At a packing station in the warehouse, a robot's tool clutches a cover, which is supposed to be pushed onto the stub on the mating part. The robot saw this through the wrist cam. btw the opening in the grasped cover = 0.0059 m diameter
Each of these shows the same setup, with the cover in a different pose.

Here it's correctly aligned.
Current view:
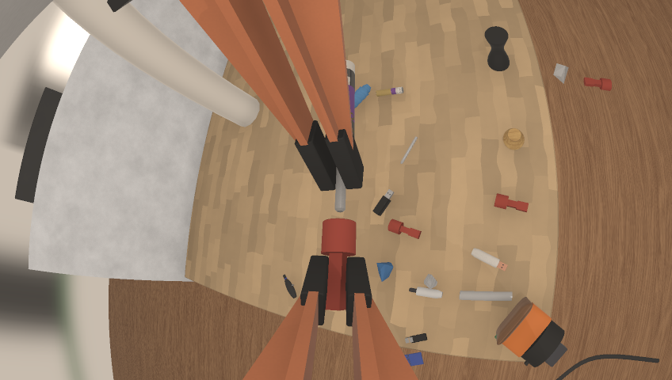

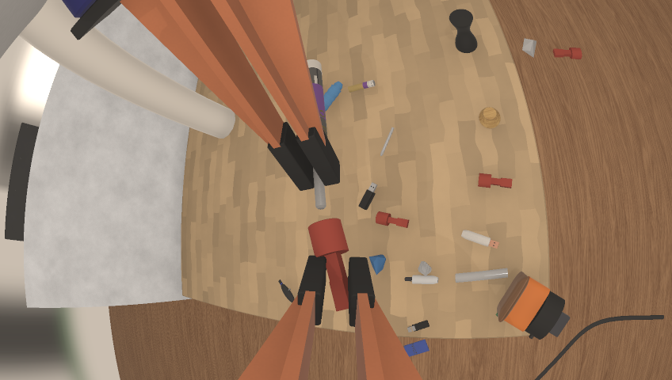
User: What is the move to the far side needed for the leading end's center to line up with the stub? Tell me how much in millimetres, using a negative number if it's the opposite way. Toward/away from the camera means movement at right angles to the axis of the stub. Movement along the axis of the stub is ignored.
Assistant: 0.7
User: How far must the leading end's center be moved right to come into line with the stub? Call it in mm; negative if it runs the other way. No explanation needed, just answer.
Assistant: -1.0
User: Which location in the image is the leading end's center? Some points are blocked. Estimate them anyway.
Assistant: (324, 223)
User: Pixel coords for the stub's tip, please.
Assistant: (321, 208)
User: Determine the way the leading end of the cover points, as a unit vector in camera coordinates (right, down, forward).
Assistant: [-0.25, -0.90, 0.34]
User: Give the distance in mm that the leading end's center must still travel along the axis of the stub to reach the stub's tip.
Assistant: 8.4 mm

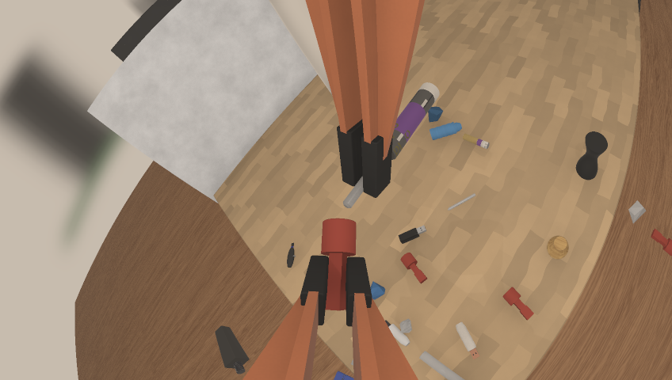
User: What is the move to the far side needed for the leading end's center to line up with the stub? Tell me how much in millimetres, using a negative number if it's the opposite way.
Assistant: 4.9
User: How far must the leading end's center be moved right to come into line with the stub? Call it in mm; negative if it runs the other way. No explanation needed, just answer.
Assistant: -2.4
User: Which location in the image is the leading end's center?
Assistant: (339, 222)
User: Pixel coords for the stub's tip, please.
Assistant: (345, 206)
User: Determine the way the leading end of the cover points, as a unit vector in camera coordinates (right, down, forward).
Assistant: [0.04, -0.93, 0.36]
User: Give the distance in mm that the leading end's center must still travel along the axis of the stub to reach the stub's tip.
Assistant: 10.1 mm

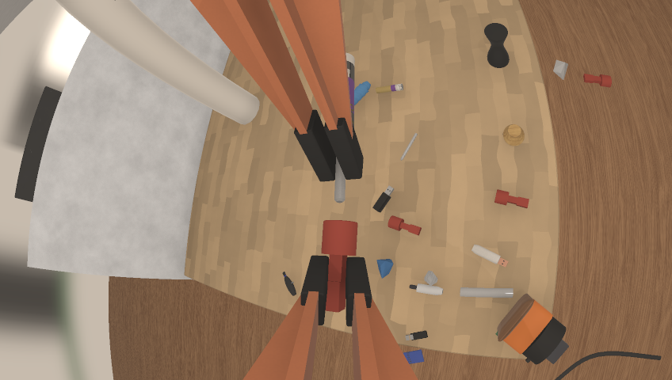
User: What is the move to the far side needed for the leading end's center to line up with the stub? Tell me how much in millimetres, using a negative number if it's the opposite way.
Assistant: 0.7
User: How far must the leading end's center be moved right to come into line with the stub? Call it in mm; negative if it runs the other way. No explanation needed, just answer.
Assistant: -0.9
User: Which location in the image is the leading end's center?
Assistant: (340, 221)
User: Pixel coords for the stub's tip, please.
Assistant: (339, 201)
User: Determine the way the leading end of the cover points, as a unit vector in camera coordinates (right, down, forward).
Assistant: [0.06, -0.98, 0.21]
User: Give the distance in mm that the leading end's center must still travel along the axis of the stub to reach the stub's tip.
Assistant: 10.6 mm

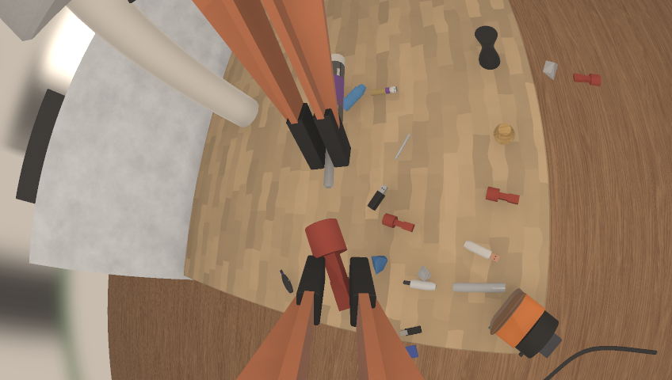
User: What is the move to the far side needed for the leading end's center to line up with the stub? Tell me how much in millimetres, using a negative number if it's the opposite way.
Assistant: 5.6
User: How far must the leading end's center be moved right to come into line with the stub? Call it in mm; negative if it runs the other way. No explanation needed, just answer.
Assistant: 2.7
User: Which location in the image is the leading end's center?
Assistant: (320, 224)
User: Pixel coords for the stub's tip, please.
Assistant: (328, 187)
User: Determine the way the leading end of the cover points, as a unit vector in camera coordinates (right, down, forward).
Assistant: [-0.32, -0.89, 0.33]
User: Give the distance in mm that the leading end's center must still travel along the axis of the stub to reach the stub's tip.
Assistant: 22.9 mm

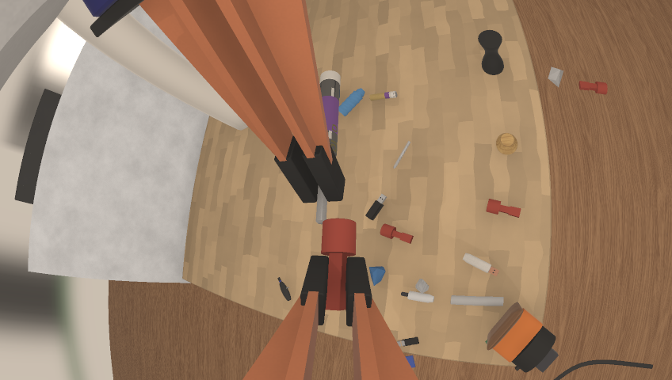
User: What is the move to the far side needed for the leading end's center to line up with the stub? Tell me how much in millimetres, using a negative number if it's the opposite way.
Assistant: 5.7
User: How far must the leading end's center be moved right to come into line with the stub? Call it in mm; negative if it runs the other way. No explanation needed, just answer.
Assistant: -9.5
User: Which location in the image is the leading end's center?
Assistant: (339, 222)
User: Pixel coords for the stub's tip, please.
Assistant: (320, 223)
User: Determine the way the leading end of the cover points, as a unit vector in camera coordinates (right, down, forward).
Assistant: [0.04, -0.93, 0.36]
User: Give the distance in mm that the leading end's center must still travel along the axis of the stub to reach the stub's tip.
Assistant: 0.5 mm
